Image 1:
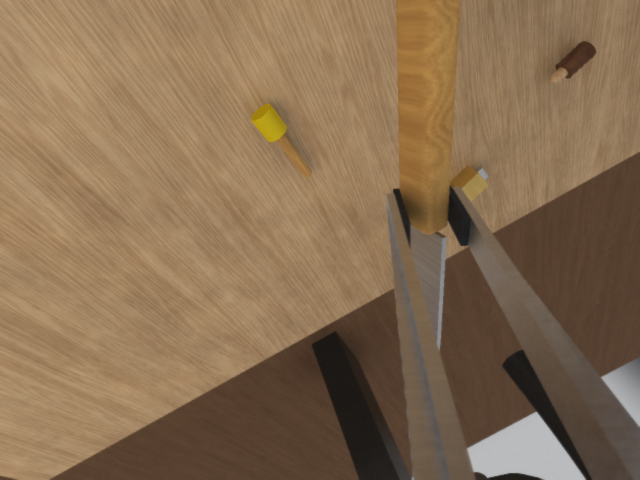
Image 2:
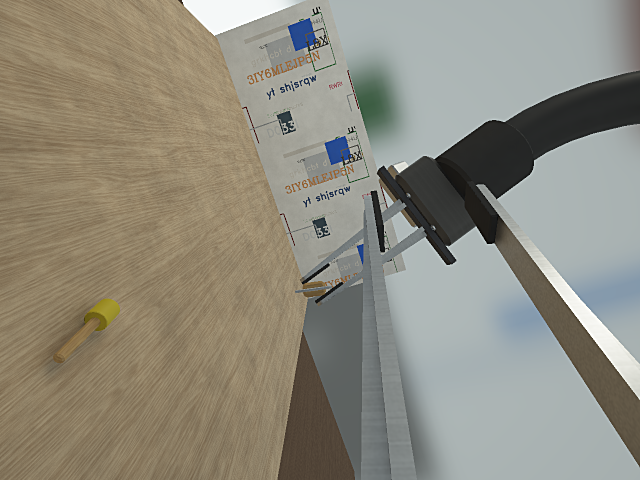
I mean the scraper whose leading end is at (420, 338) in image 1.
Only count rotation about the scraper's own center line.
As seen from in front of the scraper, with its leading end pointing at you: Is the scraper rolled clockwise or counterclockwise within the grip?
Clockwise
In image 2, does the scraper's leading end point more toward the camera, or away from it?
Toward
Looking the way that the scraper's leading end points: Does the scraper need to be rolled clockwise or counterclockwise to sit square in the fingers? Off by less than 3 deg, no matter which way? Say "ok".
Clockwise
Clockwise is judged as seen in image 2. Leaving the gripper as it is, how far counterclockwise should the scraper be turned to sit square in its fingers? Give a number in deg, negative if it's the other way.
28.2
